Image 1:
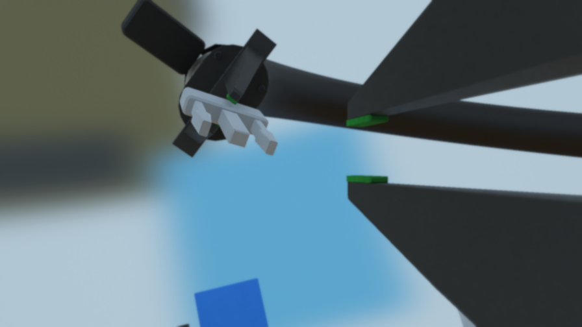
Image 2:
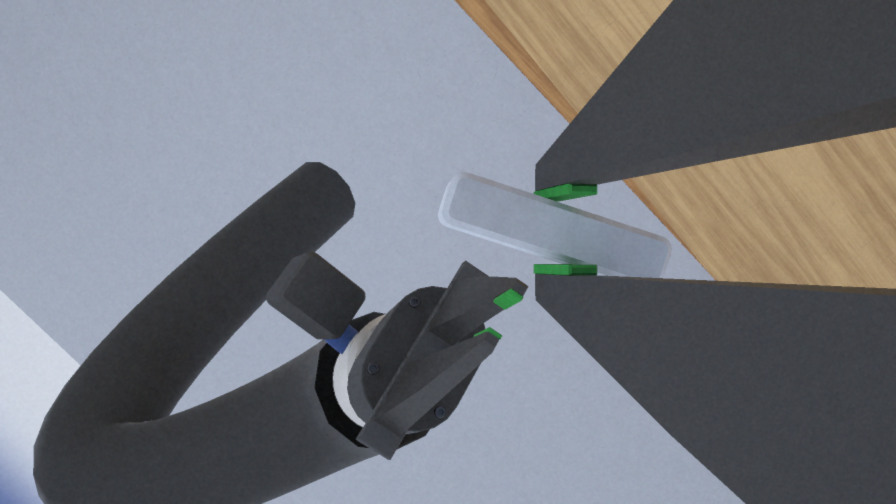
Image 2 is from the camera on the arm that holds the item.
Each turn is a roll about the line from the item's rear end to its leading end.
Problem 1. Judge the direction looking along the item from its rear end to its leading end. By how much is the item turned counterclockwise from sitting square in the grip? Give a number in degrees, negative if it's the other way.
-18
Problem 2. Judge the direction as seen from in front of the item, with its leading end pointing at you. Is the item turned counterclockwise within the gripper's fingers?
Yes
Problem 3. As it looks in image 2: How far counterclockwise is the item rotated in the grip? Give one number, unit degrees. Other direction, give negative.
-18
